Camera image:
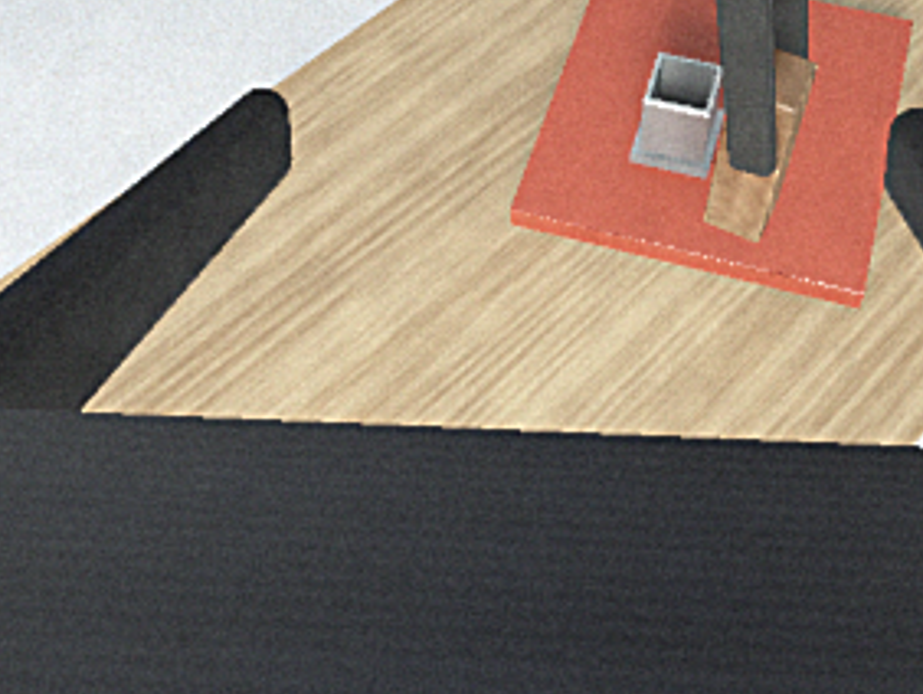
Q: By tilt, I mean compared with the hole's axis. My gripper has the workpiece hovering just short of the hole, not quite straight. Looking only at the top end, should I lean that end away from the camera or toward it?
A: Away from the camera.

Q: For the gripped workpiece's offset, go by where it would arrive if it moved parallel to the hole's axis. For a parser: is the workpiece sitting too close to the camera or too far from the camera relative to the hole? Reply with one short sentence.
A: It is too close to the camera.

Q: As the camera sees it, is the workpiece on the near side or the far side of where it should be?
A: the near side

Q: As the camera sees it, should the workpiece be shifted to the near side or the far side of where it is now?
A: the far side

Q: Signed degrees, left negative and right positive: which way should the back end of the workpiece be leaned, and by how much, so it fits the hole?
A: -2°

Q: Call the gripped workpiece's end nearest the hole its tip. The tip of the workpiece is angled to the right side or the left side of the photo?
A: It is angled to the left side.

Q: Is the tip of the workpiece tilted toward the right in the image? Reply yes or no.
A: no

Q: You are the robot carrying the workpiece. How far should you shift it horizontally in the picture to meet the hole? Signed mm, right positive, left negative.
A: -19.2 mm

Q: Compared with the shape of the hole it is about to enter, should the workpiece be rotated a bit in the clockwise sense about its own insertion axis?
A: No

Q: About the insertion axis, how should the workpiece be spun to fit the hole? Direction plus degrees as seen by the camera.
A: CCW 9°

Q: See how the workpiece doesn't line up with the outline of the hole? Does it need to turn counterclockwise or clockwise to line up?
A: counterclockwise
